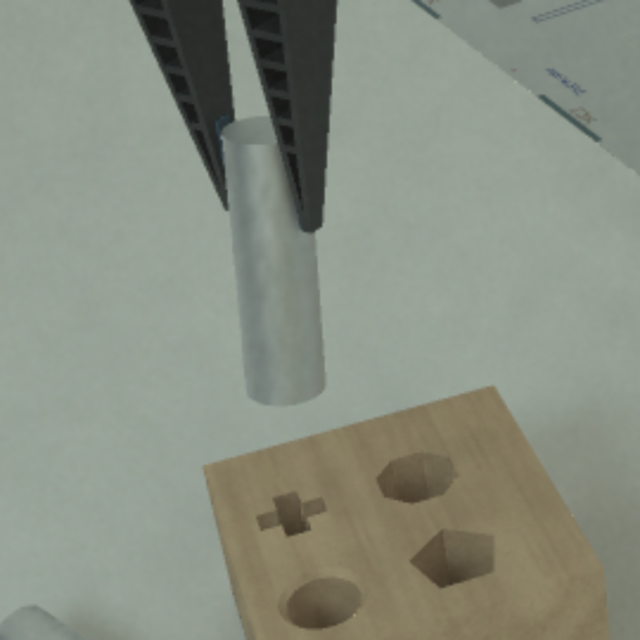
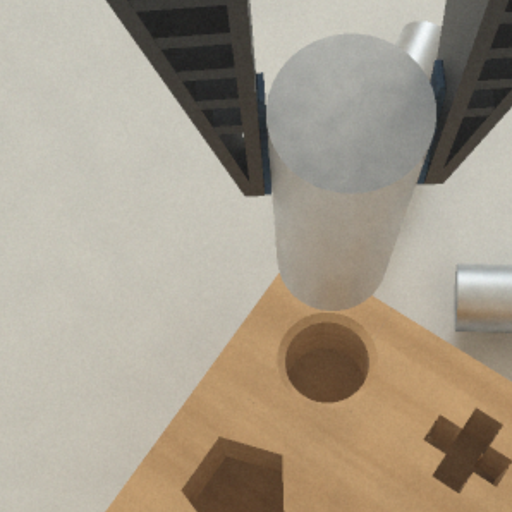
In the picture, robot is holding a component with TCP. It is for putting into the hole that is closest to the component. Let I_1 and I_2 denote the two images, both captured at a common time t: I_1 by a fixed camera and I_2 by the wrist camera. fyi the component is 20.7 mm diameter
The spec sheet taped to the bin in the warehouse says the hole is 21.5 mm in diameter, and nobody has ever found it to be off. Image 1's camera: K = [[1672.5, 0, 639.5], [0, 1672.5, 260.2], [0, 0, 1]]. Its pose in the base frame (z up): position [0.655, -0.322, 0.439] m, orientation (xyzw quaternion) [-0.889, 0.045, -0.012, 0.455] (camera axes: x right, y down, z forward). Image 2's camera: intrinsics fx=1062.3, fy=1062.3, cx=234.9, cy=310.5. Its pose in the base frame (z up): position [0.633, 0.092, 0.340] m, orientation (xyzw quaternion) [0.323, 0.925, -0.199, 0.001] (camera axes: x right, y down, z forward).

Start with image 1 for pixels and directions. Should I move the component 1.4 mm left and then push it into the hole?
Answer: No. Tilt the component's rear end 6° left and 5° towards the camera, pivoting on its tip. Then make that move, and push it straight in.
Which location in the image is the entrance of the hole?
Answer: [322, 597]
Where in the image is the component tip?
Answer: [286, 386]
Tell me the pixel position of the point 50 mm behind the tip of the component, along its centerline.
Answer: [271, 211]
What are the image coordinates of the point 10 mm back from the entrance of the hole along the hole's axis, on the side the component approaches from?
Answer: [317, 571]
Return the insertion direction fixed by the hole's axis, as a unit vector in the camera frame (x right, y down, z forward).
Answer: [0.05, 0.85, 0.52]
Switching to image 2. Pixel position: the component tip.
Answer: [332, 257]
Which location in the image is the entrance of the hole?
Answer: [327, 359]
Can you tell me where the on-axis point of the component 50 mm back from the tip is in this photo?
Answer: [343, 170]
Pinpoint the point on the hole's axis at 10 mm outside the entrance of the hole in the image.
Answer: [328, 348]
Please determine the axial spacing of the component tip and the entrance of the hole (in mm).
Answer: 73.2 mm
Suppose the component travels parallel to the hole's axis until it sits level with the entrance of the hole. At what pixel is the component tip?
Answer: [325, 365]
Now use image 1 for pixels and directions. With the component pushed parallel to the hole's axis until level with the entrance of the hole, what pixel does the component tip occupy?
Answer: [327, 595]
